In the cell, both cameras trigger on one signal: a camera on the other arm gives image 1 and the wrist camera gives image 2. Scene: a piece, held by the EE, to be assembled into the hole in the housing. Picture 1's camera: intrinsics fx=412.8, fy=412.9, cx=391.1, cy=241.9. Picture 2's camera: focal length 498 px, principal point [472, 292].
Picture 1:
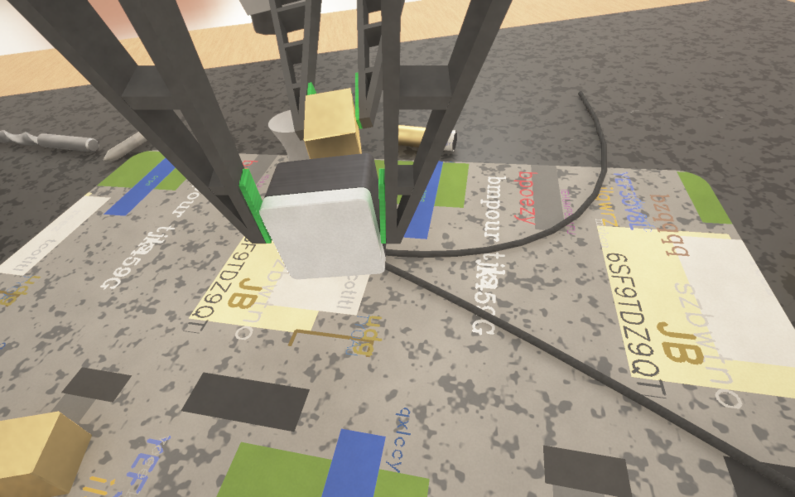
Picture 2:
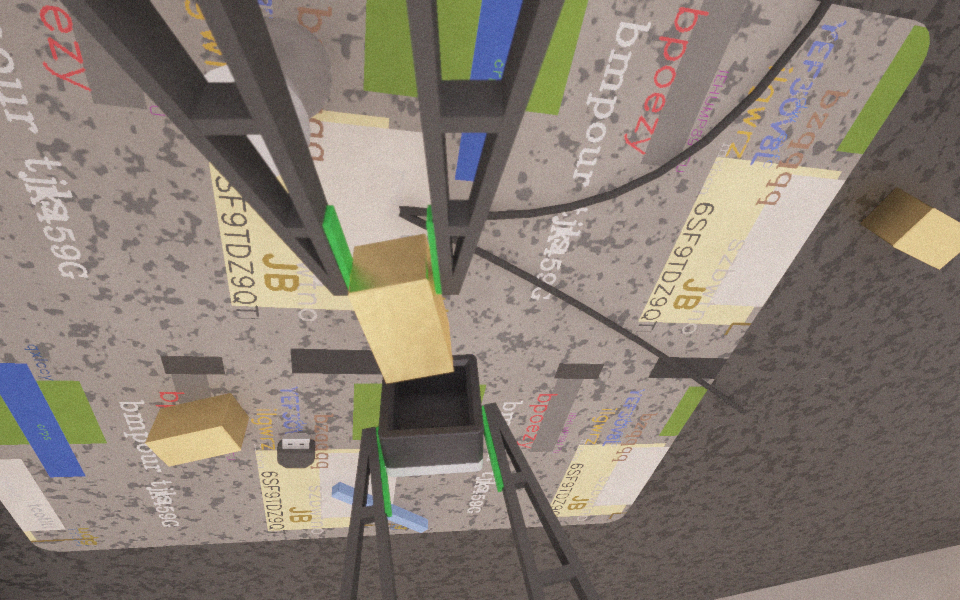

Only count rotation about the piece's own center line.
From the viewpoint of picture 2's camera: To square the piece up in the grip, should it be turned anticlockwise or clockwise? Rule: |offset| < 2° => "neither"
Clockwise
